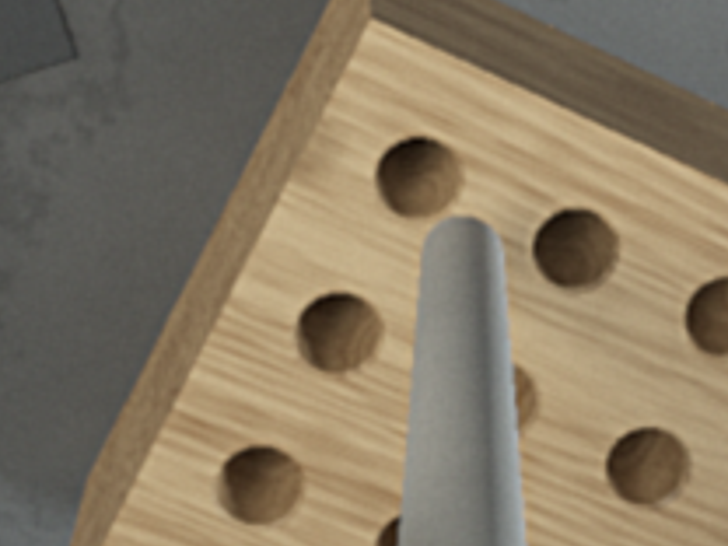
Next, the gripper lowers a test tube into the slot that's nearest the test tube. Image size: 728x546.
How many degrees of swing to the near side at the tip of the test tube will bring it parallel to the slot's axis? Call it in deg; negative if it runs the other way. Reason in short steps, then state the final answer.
If it were straight, the test tube would be seen about 27° from end-on
It's seen about 20° from end-on
Its rear end leans 27 - 20 = 7° to the near side, so its tip points to the far side
=> +7
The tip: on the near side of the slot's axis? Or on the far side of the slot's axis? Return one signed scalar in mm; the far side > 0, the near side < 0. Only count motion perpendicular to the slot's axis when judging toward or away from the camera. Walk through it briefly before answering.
Tip at (462, 253), slot at (417, 180)
Gap along the axis ≈ 18.4 mm
Pushed straight in, it lands at (451, 198)
Its miss has a component of 24.5 px to the far side
Scale that way ≈ 6.06 px/mm
Offset = 24.5 / 6.06 = 4.0 mm
=> +4.0
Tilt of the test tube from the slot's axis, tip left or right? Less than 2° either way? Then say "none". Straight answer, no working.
Right
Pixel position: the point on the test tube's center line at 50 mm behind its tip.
(462, 421)
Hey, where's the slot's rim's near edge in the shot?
(410, 139)
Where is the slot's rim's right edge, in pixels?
(459, 171)
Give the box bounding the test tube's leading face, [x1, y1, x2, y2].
[425, 216, 498, 289]
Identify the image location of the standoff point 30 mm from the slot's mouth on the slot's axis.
(430, 272)
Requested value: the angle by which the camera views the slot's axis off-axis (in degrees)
24°
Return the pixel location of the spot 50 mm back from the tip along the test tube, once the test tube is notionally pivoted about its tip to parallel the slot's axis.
(504, 466)
